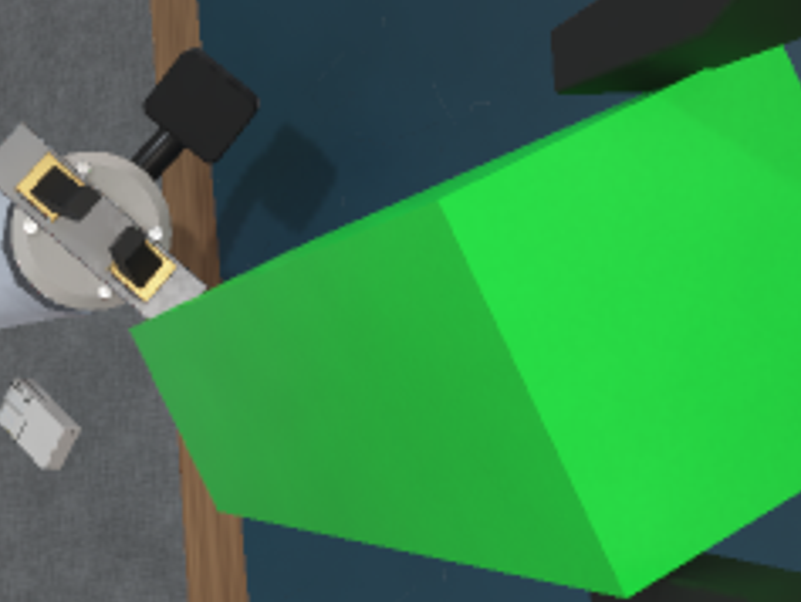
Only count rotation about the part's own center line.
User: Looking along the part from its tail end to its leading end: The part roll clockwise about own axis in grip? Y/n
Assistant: No
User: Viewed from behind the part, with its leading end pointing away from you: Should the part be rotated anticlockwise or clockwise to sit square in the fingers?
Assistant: Clockwise
